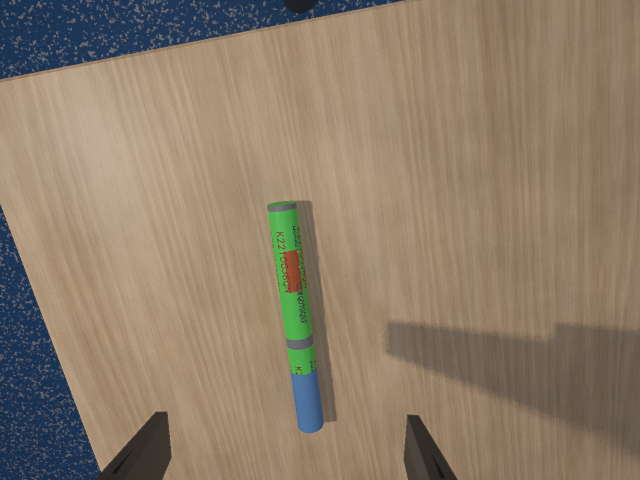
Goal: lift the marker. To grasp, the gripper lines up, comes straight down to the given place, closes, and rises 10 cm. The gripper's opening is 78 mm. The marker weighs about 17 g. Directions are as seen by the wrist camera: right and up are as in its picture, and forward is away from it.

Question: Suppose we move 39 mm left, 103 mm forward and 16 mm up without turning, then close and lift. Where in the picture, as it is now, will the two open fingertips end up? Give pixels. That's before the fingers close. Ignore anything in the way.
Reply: (168, 322) and (301, 324)

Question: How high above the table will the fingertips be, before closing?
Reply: 7 mm

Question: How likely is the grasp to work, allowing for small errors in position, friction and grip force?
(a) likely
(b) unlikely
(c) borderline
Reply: b
